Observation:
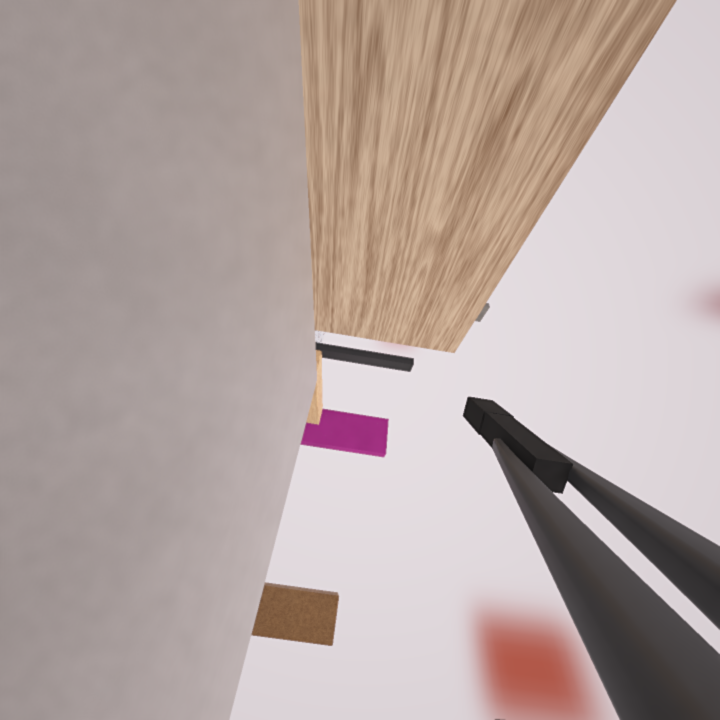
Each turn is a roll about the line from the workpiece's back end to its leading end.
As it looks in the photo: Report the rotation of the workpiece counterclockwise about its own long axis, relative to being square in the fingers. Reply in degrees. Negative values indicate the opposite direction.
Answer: -7

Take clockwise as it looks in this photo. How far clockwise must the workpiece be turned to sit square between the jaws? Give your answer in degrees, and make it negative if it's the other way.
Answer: -7

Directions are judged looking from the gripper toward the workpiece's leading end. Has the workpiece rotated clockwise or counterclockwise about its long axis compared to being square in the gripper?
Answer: Clockwise
